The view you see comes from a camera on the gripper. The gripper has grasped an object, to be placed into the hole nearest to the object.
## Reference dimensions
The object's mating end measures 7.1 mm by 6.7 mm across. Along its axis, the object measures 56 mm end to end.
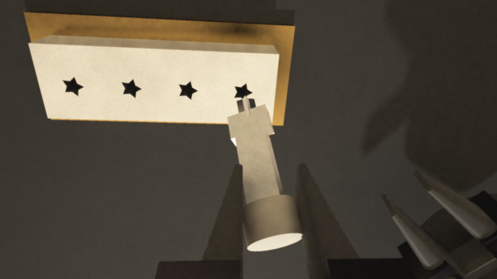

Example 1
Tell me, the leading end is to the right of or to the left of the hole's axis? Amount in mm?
right, 0.7 mm
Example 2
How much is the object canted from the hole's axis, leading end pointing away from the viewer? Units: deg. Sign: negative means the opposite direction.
-27
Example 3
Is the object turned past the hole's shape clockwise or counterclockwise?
counterclockwise
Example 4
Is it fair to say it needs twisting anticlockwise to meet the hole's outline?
No
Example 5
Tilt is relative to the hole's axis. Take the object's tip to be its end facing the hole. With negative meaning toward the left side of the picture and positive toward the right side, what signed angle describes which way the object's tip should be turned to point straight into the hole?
+3°
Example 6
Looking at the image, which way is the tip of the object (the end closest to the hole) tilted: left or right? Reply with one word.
left
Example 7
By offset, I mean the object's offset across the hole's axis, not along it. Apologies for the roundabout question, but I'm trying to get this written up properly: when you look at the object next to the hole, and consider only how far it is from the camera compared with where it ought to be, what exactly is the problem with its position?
It's too close to the camera
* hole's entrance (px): [242, 92]
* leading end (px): [245, 101]
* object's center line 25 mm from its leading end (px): [256, 153]
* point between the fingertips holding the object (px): [269, 180]
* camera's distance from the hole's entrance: 15.1 cm
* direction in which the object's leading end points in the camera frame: [-0.16, -0.81, 0.57]
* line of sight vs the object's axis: 48 deg
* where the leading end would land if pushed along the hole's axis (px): [242, 82]
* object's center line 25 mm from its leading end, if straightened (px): [249, 129]
